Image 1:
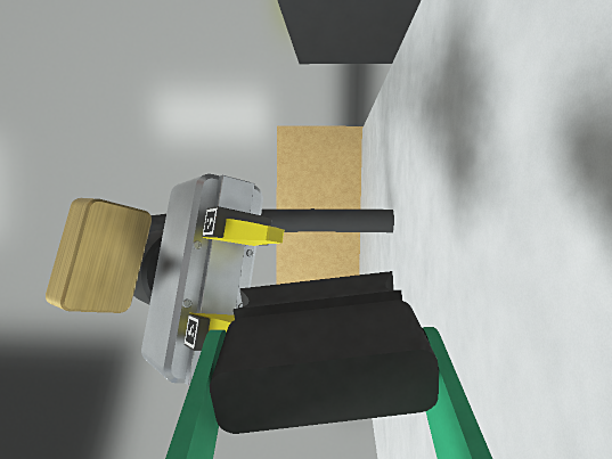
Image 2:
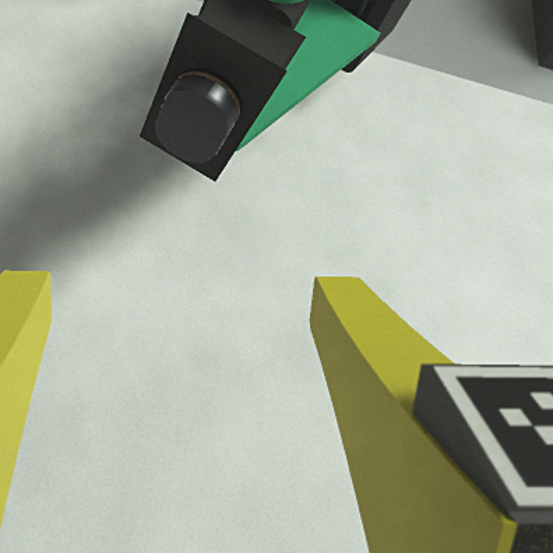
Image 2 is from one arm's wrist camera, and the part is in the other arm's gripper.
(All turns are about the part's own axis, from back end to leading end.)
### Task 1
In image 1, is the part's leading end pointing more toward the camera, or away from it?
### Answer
Away
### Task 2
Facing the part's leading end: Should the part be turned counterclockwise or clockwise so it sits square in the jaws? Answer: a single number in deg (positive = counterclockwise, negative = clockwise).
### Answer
6
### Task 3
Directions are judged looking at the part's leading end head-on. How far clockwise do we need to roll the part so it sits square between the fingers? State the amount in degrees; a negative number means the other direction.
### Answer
-6
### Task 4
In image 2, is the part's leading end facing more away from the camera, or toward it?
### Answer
Toward
